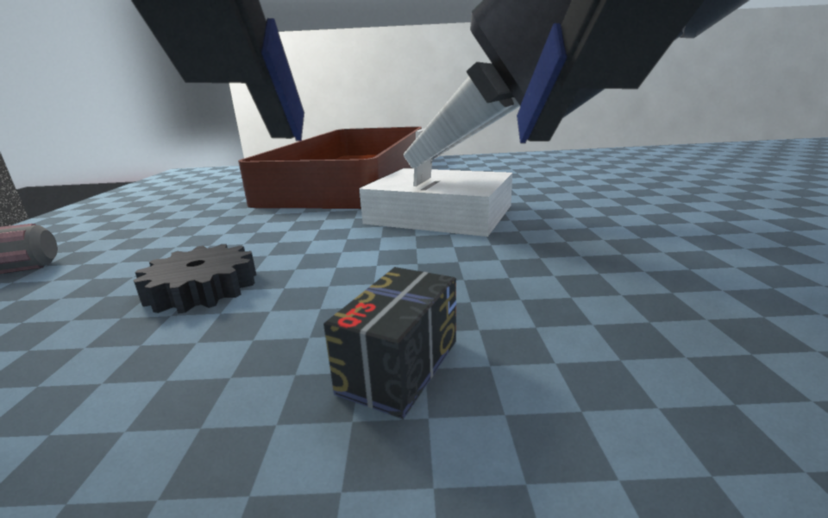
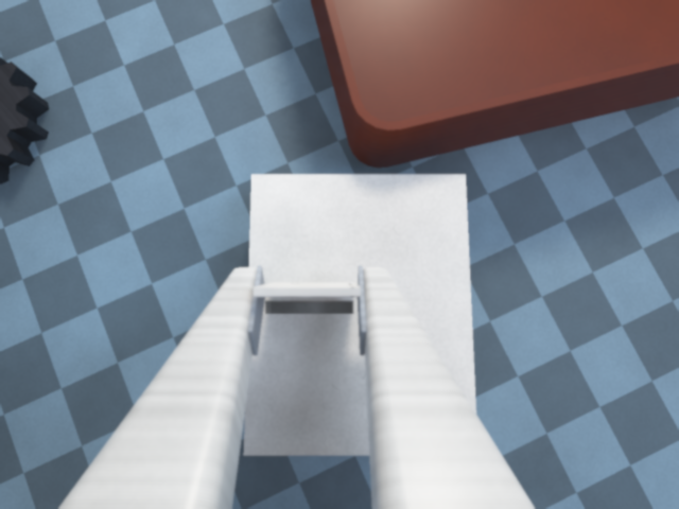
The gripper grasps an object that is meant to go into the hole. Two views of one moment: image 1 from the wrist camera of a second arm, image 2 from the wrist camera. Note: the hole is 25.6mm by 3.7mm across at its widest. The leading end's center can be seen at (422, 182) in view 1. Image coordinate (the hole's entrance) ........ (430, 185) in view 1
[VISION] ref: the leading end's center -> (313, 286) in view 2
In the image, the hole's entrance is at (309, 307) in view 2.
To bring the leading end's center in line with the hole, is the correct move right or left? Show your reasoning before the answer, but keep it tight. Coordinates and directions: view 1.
Leading end at (422, 182), hole at (430, 185)
Gap along the axis ≈ 1.4 mm
Pushed straight in, it lands at (422, 184)
Its miss has a component of 8.1 px left
Scale that way ≈ 1.62 px/mm
Offset = 8.1 / 1.62 = 5.0 mm
=> right

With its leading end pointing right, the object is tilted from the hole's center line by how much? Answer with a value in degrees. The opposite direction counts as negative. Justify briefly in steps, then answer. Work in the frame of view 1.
Leading end at (422, 182)
10 mm back along its center line: (423, 166)
If it were straight, that would be at (421, 165)
The difference has a component of 1.5 px right
At about 1.64 px/mm, that's 1.5 / 1.64 = 0.9 mm
Its back end leans asin(0.9 / 10) = 5° that way, so its leading end points left
=> -5

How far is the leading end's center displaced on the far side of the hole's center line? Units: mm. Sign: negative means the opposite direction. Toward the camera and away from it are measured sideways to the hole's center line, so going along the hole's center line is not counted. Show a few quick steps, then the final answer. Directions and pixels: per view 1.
Leading end at (422, 182), hole at (430, 185)
Gap along the axis ≈ 1.4 mm
Pushed straight in, it lands at (422, 184)
Its miss has a component of 1.2 px farther from the camera
Scale that way ≈ 0.37 px/mm
Offset = 1.2 / 0.37 = 3.2 mm
=> 3.2

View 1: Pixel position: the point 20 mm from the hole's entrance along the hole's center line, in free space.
(429, 152)

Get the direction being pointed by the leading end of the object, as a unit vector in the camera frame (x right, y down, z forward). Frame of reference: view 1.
[-0.05, 0.91, 0.42]

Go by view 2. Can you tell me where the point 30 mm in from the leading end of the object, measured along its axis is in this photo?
(307, 291)

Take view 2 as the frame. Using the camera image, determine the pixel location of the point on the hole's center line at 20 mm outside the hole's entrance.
(305, 305)

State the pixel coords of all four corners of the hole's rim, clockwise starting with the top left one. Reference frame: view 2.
(265, 300), (353, 300), (353, 313), (265, 313)

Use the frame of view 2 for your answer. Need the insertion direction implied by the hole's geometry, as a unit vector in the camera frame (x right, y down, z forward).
[0.00, 0.16, 0.99]

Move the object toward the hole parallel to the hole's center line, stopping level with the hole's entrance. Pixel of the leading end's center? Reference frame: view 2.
(313, 286)

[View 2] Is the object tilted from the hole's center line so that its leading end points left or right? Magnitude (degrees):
0°
